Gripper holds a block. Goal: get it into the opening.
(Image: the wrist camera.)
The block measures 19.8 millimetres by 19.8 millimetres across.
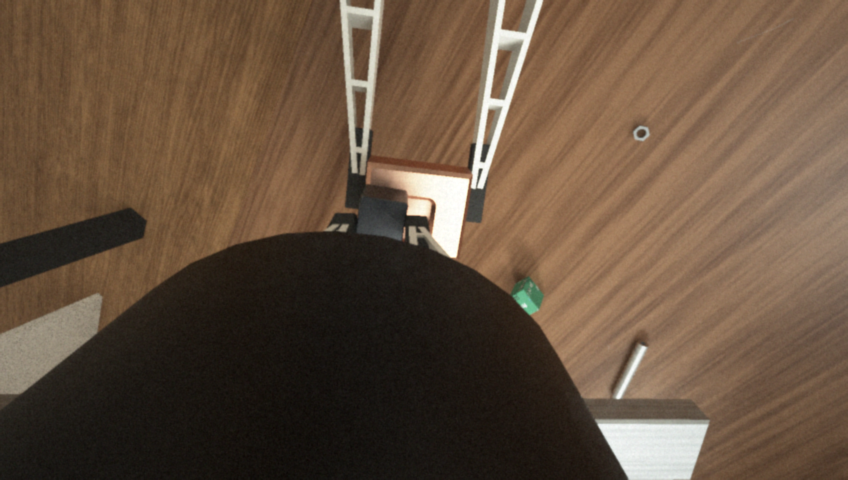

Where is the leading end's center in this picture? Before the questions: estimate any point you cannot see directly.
(383, 207)
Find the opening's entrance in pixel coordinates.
(407, 221)
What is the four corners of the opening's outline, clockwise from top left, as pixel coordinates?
(386, 197), (432, 202), (426, 245), (382, 240)
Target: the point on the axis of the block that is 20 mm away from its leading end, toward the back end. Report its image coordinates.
(381, 220)
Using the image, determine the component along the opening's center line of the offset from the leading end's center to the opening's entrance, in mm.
0.3 mm
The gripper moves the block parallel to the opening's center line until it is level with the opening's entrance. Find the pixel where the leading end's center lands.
(383, 207)
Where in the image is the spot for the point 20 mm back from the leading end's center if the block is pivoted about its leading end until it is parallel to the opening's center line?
(381, 220)
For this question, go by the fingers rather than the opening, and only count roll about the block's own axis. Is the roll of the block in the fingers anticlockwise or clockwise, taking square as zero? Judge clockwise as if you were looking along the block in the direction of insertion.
clockwise
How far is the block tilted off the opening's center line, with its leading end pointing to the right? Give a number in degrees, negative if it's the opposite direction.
0
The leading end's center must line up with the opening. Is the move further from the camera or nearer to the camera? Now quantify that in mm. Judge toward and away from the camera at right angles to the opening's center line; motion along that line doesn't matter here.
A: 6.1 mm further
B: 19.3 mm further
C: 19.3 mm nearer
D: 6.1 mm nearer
A
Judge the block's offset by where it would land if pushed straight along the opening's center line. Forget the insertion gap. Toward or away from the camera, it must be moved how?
Away from the camera
